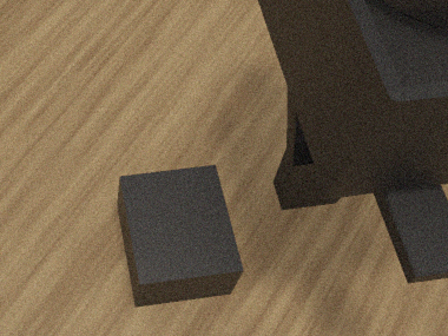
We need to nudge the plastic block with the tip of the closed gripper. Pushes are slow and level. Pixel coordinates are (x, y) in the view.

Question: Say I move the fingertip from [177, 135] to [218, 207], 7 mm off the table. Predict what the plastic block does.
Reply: It slides, and turns clockwise by about 20° (seen from above).
